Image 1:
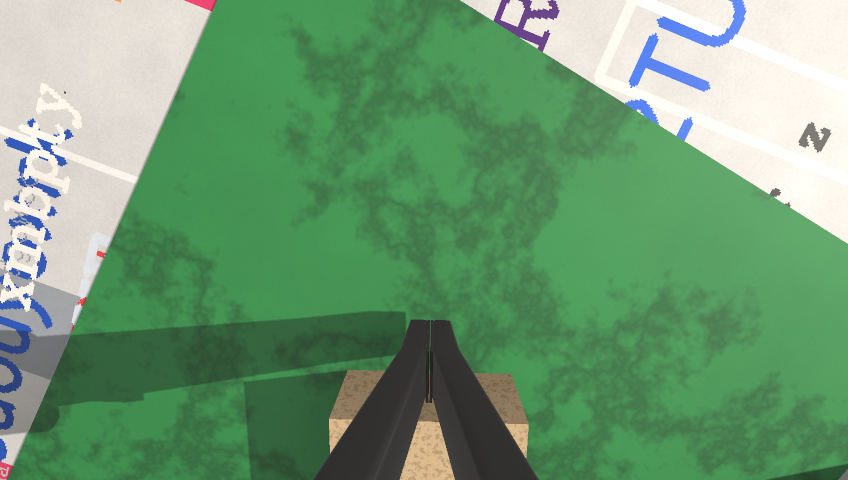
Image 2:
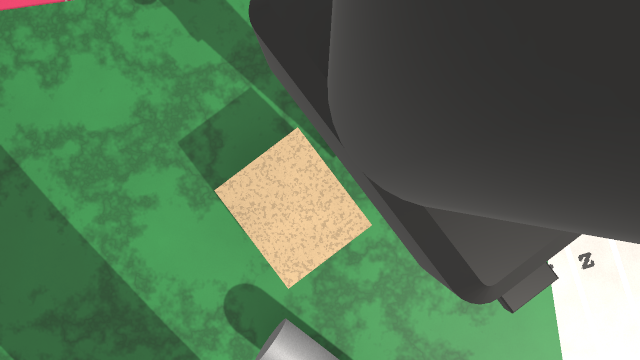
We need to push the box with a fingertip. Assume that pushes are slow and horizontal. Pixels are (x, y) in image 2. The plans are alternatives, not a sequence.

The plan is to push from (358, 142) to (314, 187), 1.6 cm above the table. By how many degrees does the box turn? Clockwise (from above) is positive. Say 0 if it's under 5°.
0

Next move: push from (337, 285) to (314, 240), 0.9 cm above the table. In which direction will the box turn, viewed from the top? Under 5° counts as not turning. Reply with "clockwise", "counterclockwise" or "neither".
neither

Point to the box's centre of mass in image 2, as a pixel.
(295, 206)

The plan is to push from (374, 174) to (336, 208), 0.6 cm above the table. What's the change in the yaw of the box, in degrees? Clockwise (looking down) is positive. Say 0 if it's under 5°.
9

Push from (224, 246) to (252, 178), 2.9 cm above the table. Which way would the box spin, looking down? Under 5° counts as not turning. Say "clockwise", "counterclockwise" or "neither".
clockwise

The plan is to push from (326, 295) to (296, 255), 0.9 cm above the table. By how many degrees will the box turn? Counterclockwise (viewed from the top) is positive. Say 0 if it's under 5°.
-8

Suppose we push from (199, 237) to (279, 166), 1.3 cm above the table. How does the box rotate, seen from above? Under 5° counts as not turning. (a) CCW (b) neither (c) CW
c

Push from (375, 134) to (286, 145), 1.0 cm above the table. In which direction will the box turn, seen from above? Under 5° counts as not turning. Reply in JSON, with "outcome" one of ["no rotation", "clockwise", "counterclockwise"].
{"outcome": "counterclockwise"}

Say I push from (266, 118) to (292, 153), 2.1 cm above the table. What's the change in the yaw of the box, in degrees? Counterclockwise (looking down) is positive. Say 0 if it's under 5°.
-7

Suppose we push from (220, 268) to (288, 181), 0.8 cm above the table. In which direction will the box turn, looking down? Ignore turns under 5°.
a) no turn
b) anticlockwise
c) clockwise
c
